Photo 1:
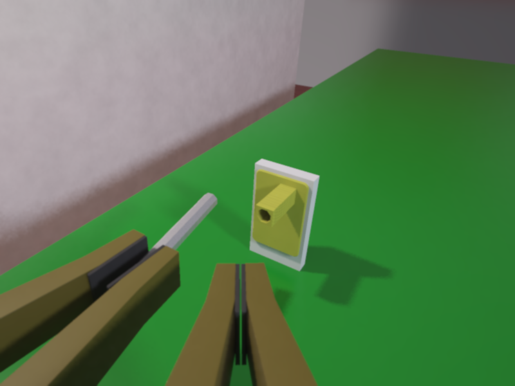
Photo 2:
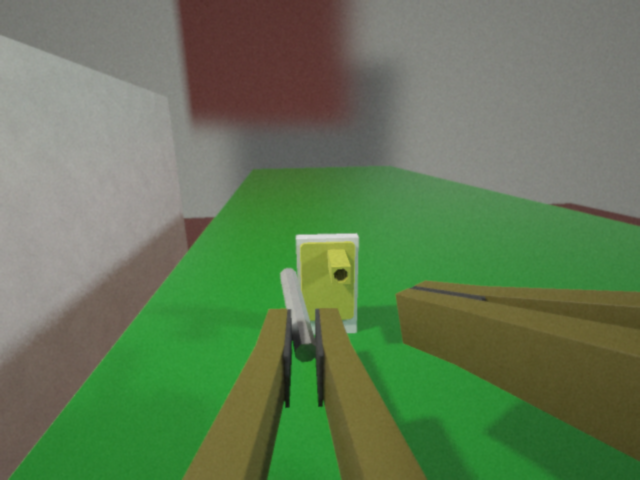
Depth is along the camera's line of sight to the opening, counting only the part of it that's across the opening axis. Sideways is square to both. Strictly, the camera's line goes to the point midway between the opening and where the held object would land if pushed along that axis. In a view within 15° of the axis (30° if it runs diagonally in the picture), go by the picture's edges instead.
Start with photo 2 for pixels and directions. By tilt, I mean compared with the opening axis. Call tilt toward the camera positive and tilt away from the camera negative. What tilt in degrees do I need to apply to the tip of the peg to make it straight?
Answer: -4°
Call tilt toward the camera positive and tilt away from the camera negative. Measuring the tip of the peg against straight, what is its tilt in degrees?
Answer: +4°
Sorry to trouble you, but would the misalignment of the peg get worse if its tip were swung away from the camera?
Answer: No
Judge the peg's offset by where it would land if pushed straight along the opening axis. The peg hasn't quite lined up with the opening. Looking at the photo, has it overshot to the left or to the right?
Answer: It has overshot to the left.
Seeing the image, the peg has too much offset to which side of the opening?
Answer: The left
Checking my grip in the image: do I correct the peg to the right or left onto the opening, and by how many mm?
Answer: Right, 30 mm
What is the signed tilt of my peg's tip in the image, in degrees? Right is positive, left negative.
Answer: -8°
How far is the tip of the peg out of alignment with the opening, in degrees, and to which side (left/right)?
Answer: 8 degrees, left
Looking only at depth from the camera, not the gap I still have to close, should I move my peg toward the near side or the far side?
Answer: Toward the far side.
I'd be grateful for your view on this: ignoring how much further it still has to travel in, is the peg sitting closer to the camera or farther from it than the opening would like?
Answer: closer
